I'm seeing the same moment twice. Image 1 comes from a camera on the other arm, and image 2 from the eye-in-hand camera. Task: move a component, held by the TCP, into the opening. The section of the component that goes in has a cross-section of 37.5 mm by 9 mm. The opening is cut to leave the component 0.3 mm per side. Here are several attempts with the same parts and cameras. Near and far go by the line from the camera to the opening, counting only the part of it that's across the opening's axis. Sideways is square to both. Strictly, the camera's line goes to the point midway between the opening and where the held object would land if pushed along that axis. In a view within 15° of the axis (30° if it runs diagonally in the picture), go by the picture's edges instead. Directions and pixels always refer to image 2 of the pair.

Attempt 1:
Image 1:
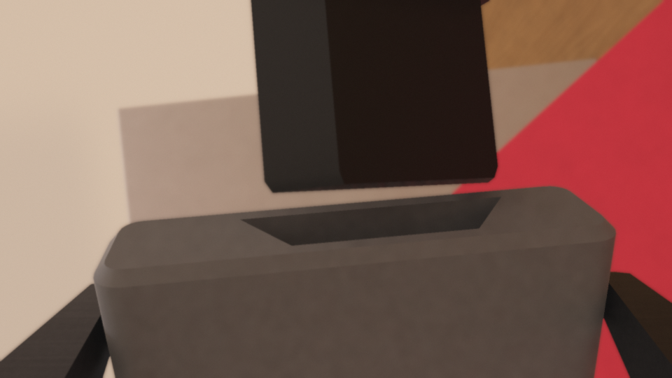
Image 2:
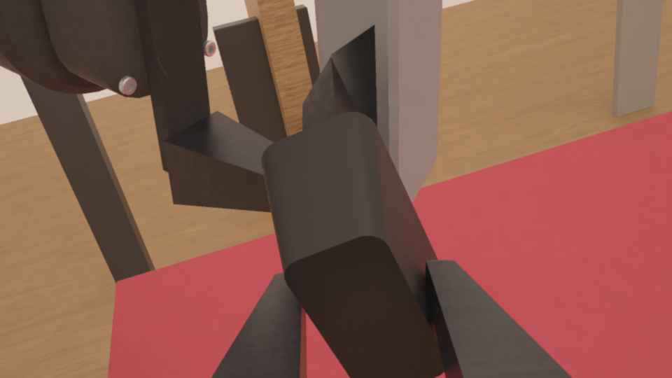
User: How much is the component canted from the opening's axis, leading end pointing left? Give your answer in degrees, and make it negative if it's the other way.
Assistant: 21
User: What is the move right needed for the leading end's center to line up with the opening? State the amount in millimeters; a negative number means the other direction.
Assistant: -2.5
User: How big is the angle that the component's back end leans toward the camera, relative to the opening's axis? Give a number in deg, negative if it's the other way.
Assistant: 17
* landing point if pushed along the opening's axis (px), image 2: (357, 129)
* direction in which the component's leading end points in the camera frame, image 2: [-0.04, -0.55, 0.84]

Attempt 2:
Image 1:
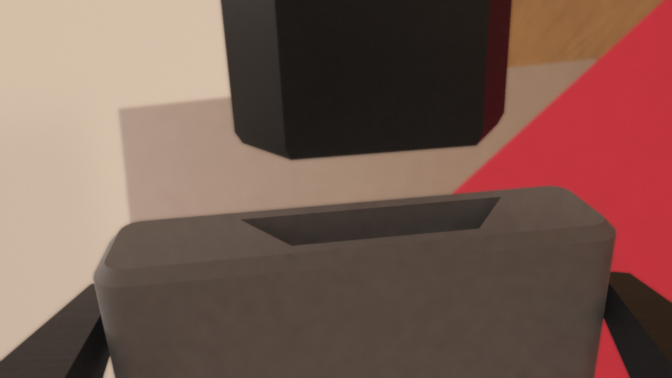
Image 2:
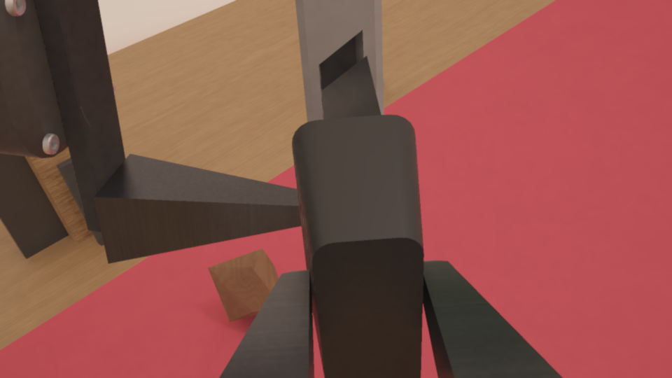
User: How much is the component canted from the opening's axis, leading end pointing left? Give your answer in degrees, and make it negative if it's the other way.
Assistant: 0
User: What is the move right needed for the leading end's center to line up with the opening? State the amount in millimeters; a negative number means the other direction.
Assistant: 0.0
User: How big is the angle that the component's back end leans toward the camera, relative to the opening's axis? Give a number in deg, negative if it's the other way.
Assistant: 0
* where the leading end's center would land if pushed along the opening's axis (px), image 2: (344, 116)
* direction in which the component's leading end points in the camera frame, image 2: [-0.04, -0.55, 0.84]

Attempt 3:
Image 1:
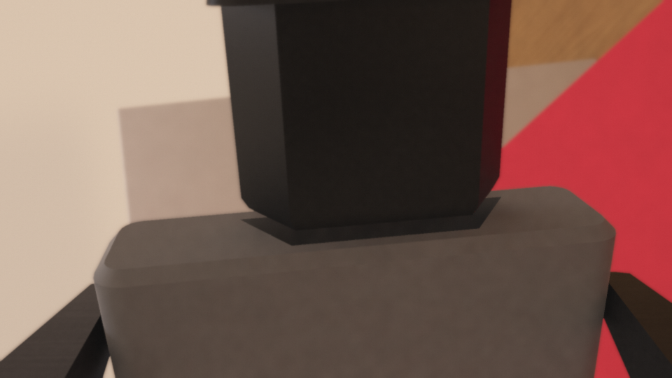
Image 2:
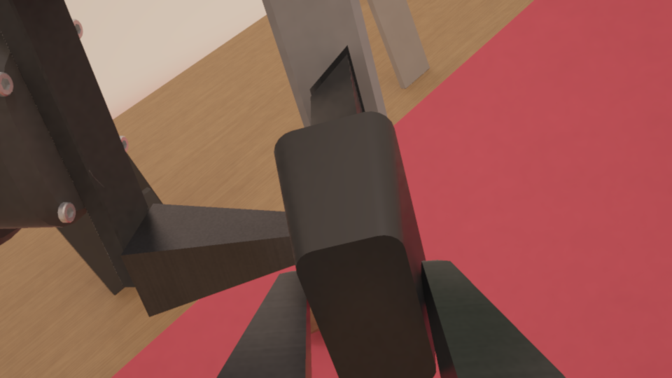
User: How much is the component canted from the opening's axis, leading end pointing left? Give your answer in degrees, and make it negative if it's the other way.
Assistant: 0
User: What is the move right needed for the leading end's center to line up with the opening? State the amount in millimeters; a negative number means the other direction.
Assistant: 0.2
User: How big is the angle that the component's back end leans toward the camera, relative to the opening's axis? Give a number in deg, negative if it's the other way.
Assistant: 0
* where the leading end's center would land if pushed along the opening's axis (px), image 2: (347, 136)
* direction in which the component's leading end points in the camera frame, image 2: [-0.04, -0.55, 0.84]
